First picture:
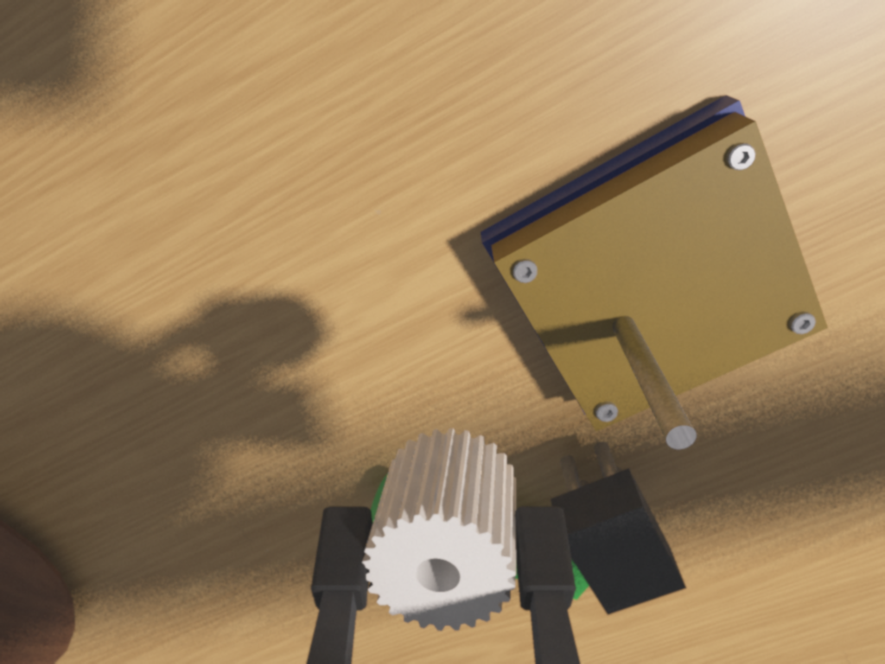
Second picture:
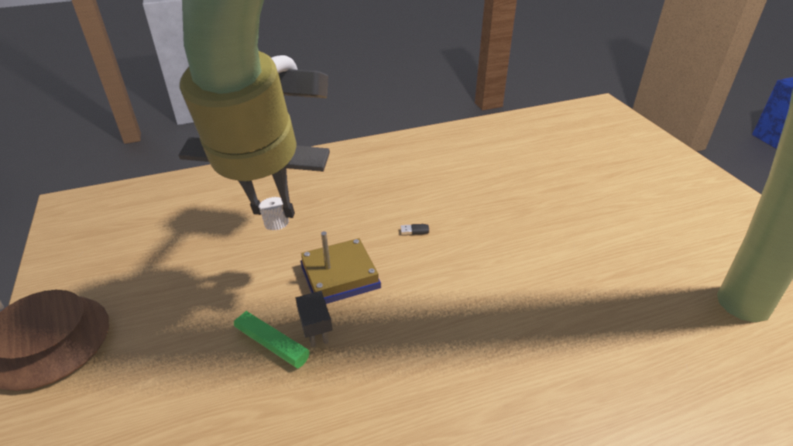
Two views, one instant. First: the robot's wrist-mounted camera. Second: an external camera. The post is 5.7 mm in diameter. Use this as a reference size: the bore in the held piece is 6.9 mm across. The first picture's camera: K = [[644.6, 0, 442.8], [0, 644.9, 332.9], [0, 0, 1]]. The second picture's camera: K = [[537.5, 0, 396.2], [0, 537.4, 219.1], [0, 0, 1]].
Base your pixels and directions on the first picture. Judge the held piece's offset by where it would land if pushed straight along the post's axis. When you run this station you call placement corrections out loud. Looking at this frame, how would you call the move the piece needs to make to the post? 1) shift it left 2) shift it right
2
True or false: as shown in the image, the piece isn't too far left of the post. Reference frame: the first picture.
False
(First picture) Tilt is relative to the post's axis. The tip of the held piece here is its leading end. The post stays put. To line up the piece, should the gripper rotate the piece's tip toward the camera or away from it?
Rotate the tip 6° toward the camera.
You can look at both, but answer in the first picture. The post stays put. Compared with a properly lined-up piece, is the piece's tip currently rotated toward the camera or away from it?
The tip is rotated 6° away from the camera.
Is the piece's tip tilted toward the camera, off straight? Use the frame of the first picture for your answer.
No.
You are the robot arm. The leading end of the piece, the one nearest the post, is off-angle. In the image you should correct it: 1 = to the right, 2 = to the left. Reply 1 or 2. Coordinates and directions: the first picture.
2
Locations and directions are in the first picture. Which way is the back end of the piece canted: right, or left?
It's canted left.
